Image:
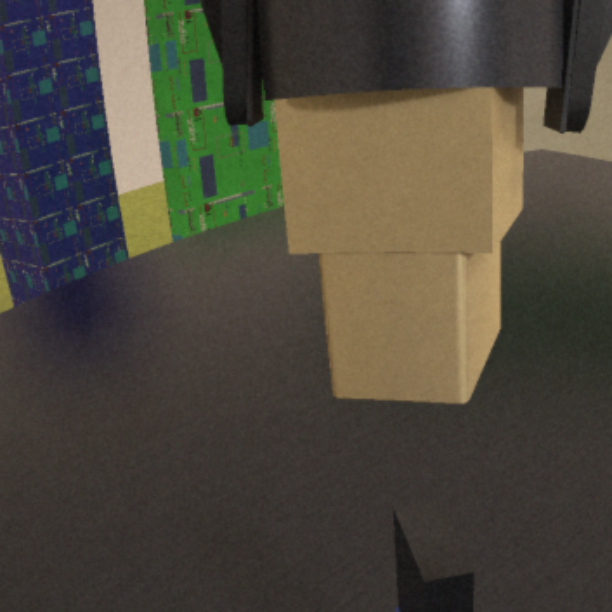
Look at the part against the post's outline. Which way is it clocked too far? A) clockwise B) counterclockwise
A

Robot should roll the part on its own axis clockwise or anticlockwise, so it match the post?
anticlockwise

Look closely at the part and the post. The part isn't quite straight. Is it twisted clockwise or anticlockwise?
clockwise

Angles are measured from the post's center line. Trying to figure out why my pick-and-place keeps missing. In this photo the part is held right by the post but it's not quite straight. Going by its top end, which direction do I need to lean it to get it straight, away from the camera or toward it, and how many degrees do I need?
Toward the camera, 4°

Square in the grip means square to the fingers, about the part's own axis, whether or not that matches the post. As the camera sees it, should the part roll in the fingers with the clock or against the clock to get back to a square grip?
against the clock

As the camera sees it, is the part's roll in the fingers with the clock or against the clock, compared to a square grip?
with the clock

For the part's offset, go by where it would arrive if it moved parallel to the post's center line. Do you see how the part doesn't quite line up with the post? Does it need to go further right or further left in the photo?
It needs to go further right.

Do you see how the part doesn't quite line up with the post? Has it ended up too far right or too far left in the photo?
It's ended up too far left.

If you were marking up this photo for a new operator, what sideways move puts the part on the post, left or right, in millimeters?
Right, 0.9 mm

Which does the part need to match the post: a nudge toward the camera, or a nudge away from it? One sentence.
It needs a nudge toward the camera.

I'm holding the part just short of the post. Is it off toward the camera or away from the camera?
It's off away from the camera.

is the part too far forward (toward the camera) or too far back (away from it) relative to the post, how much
too far back, 6.5 mm

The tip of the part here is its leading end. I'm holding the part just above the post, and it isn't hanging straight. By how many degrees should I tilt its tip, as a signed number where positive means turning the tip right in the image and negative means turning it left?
-2°

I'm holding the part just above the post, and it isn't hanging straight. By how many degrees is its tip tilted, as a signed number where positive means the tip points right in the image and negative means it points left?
2°
